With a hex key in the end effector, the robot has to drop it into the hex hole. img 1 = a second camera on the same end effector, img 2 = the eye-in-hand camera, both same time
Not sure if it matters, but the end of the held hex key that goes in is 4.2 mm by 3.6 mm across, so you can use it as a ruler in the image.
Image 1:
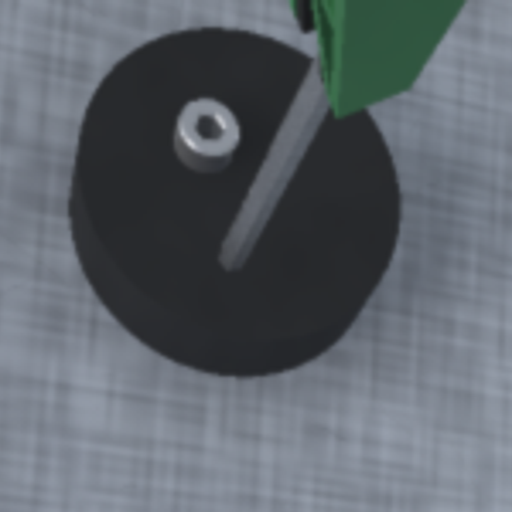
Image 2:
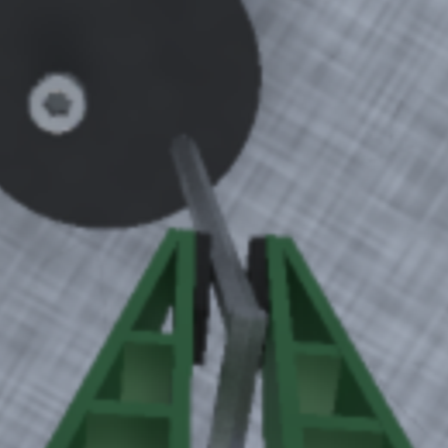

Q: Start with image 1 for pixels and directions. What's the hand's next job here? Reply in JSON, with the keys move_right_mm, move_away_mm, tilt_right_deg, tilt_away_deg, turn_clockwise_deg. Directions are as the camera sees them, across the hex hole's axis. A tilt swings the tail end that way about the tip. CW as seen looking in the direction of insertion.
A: {"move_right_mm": -9.8, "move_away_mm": 19.4, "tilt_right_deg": -2, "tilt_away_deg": 5, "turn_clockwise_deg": 13}
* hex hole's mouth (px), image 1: [209, 126]
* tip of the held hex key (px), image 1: [230, 258]
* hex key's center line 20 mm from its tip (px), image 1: [262, 198]
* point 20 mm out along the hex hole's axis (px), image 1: [237, 40]
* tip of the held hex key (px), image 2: [182, 145]
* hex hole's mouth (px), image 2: [56, 104]
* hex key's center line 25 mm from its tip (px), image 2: [196, 186]
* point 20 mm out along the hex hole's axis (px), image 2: [44, 128]
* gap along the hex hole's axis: 0.0003 m
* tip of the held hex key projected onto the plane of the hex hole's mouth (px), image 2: [182, 145]
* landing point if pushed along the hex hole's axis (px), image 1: [230, 259]
